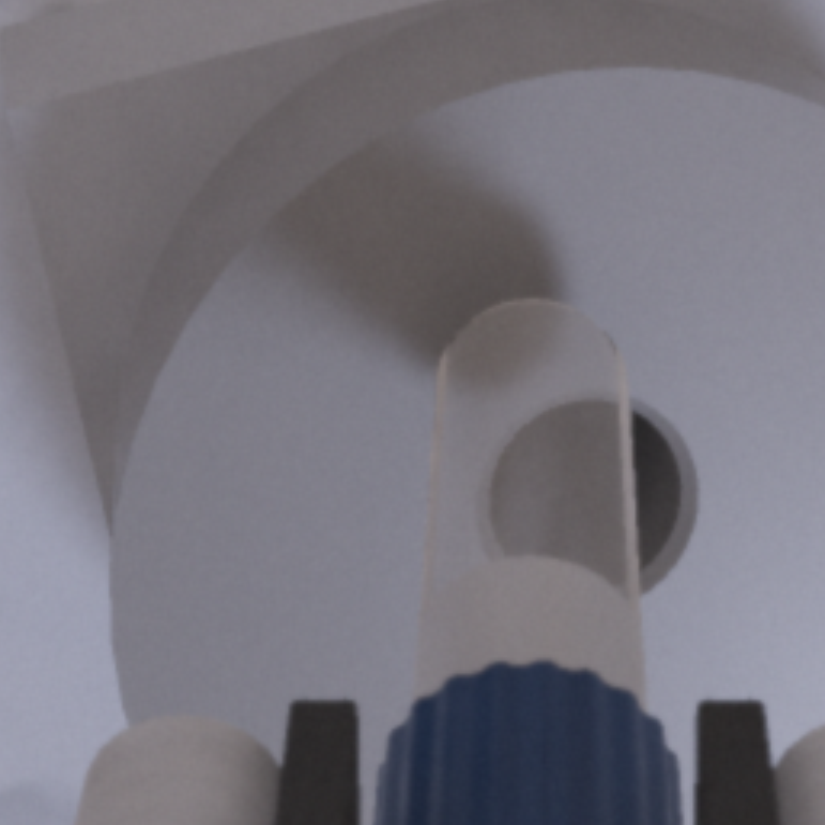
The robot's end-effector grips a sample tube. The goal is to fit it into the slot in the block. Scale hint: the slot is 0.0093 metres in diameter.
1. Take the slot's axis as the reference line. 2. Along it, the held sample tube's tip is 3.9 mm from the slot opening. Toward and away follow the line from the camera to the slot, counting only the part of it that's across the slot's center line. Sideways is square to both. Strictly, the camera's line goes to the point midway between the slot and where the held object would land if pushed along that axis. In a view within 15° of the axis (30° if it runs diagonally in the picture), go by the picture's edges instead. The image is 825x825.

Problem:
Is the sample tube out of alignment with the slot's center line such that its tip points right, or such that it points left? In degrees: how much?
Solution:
right, 13.7 deg

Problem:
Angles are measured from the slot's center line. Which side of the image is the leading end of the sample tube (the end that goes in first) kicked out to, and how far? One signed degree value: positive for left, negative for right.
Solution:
-13.7°

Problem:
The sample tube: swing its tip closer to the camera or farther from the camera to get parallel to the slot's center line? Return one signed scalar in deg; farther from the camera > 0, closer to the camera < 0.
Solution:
10.3

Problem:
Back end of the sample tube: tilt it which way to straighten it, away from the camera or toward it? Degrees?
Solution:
Toward the camera, 10.3°

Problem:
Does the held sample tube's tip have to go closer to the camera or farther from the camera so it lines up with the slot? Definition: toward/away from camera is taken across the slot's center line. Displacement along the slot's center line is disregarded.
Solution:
farther

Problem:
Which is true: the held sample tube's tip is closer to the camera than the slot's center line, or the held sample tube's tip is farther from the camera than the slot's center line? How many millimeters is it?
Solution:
closer, 8.4 mm

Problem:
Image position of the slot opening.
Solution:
[588, 502]

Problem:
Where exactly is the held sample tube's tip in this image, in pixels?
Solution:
[532, 374]

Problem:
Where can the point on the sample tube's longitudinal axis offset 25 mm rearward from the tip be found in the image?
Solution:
[529, 788]

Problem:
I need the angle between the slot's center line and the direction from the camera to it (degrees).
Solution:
24.4 deg

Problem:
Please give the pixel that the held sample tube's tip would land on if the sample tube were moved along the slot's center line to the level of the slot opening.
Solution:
[519, 345]

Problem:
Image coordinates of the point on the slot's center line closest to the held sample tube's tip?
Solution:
[603, 536]
